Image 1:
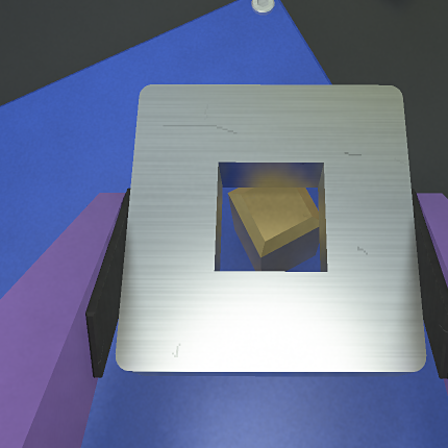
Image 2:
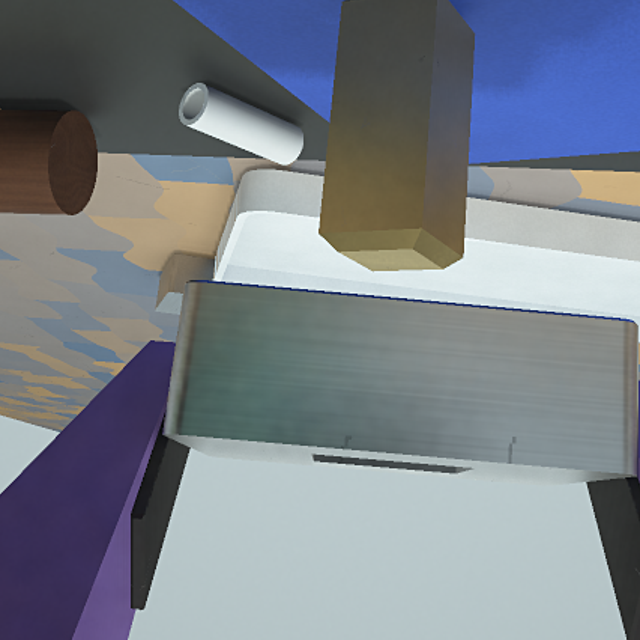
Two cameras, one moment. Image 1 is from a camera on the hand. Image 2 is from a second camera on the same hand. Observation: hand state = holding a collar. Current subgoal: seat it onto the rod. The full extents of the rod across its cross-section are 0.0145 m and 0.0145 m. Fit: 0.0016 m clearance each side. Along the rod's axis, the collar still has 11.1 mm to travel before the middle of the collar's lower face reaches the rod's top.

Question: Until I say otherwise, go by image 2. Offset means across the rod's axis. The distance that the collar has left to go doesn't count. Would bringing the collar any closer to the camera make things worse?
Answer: Yes
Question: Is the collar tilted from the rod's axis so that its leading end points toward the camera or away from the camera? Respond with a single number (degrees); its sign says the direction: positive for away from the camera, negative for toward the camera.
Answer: 0
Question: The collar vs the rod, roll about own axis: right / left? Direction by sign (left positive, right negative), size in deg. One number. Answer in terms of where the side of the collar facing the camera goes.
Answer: -28
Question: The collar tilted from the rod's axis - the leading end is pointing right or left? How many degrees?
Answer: 0 degrees
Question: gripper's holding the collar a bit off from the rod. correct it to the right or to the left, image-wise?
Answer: to the left
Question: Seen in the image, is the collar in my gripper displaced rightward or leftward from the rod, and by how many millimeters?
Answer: Rightward, 1.6 mm
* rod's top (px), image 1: x=276, y=205
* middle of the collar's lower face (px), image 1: x=270, y=235
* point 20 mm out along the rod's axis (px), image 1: x=277, y=176
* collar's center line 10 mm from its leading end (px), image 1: x=270, y=222
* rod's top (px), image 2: x=391, y=260
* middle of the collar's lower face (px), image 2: x=398, y=335
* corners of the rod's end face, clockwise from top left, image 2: x=337, y=252, x=412, y=248, x=443, y=269, x=372, y=271
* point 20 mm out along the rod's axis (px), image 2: x=379, y=417
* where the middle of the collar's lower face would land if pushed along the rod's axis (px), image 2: x=405, y=245
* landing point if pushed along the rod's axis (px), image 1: x=270, y=248
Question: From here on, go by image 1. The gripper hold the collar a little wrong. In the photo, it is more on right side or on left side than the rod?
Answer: Left side
